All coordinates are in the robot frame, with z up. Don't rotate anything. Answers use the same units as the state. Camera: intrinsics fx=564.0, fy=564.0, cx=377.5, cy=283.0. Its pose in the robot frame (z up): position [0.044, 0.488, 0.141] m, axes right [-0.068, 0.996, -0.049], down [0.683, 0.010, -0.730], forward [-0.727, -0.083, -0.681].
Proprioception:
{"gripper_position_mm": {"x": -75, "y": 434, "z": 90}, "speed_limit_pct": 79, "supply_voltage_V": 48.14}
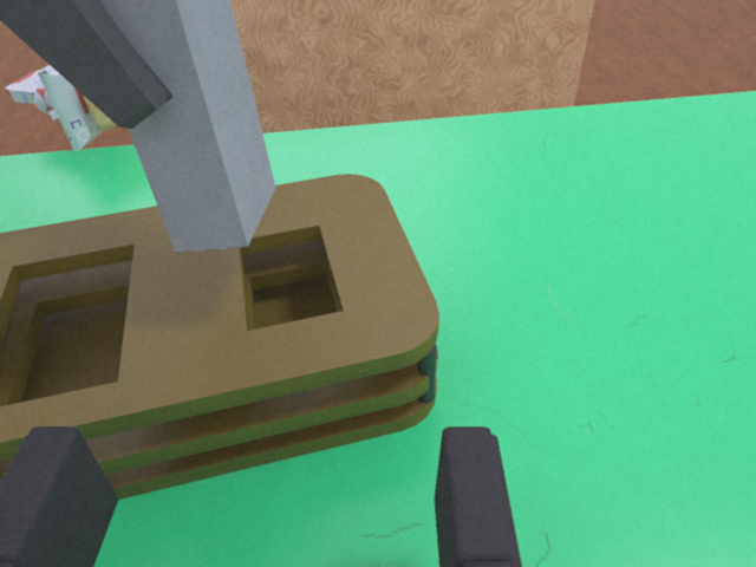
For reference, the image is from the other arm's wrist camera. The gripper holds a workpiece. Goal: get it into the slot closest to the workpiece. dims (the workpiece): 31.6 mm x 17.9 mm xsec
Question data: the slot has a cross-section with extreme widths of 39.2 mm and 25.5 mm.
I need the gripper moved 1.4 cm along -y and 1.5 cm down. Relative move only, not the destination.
{"x": 0, "y": -14, "z": -15}
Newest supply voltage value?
48.14 V
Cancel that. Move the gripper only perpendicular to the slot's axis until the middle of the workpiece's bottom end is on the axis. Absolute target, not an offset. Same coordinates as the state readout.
{"x": -78, "y": 445, "z": 90}
